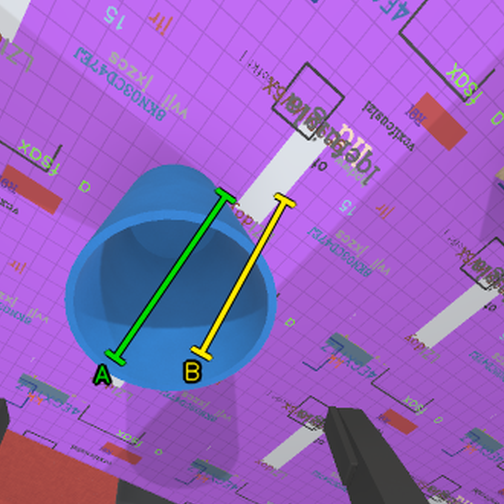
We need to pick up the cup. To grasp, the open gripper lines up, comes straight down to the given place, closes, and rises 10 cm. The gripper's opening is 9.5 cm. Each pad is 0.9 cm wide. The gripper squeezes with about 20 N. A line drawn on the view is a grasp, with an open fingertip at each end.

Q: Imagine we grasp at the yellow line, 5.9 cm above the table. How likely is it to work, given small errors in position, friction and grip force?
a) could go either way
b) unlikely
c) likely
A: b
